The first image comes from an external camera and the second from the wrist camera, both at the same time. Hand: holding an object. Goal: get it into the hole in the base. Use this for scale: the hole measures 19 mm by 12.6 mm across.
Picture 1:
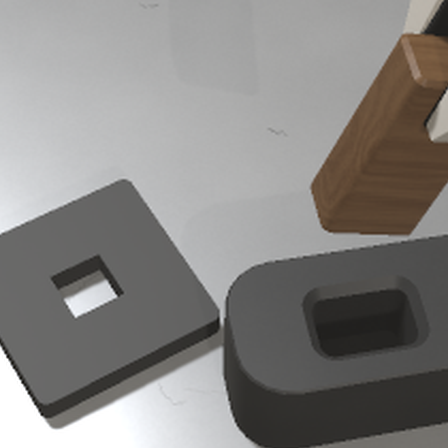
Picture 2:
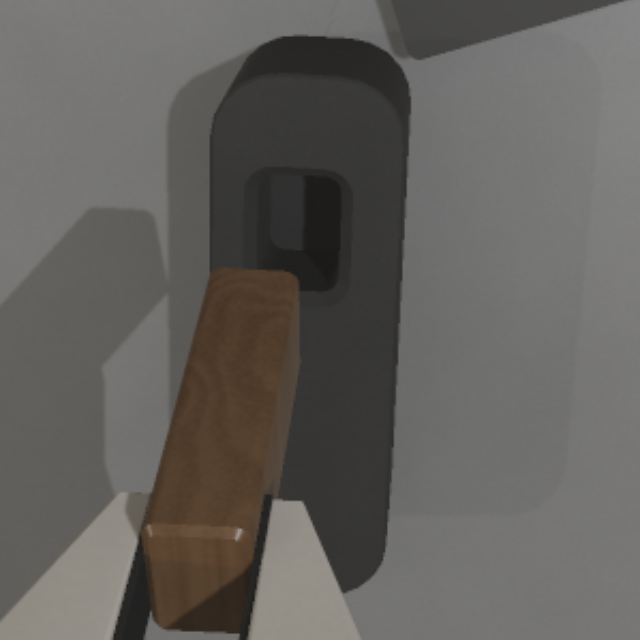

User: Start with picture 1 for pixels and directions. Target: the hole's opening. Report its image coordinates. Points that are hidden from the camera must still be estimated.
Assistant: (365, 317)

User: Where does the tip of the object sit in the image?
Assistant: (359, 210)

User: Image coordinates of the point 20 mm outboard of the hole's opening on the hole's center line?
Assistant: (376, 258)

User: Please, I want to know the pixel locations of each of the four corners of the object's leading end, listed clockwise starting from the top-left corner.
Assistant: (311, 186), (393, 191), (407, 234), (324, 231)

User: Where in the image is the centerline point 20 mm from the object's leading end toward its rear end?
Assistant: (409, 136)

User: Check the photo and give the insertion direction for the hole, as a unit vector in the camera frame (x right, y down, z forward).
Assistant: [-0.07, 0.61, 0.79]

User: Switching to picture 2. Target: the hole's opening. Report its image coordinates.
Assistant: (297, 238)

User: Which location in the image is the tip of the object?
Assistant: (256, 316)

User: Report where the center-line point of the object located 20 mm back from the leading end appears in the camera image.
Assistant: (229, 443)

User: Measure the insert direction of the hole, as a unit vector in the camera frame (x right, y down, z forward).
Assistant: [-0.02, -0.31, 0.95]

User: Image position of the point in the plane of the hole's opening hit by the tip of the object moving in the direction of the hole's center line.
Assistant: (291, 207)

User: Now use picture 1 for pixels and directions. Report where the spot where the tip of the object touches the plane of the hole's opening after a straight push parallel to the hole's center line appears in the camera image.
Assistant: (341, 325)

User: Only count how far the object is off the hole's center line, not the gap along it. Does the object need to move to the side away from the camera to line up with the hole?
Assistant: Yes

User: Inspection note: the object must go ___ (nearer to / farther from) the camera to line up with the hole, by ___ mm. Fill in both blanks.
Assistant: Farther from, 2.8 mm

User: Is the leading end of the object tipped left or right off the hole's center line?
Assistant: Left

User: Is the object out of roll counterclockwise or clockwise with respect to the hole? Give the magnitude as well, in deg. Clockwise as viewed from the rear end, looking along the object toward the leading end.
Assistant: 0°

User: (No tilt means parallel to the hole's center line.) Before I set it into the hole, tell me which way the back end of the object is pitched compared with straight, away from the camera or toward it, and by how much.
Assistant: Away from the camera by 6°

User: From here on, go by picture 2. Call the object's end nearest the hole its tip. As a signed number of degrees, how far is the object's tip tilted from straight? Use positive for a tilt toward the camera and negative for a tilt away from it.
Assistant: +17°

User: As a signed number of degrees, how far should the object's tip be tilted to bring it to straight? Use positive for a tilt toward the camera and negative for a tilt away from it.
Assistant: -17°
